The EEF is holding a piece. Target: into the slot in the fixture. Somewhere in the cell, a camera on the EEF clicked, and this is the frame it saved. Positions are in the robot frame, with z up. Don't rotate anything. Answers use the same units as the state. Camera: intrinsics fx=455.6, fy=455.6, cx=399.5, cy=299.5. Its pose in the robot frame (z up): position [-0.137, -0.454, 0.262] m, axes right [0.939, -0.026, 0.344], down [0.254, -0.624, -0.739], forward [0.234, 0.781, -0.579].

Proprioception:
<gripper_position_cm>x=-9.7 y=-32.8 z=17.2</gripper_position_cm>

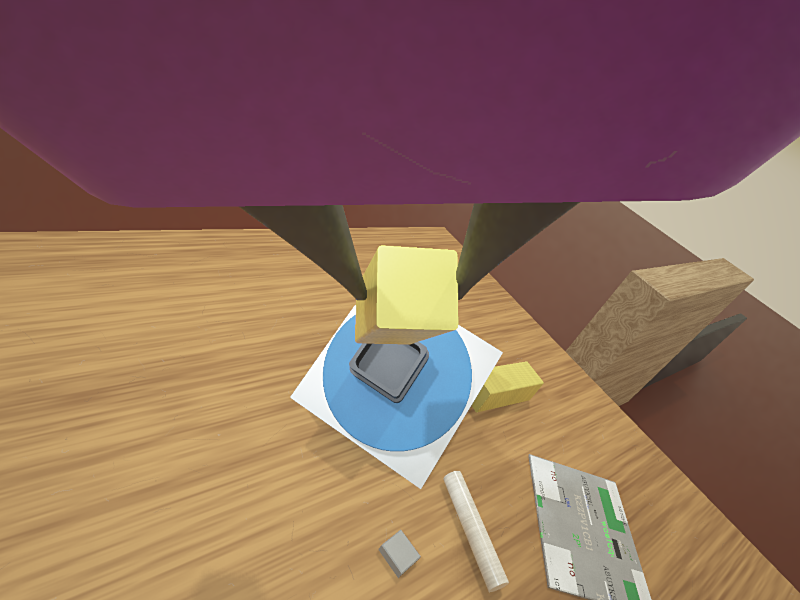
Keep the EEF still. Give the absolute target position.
x=-9.7 y=-32.8 z=17.2
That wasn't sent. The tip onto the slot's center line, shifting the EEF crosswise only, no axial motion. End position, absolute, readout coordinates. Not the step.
x=-9.8 y=-33.1 z=16.9
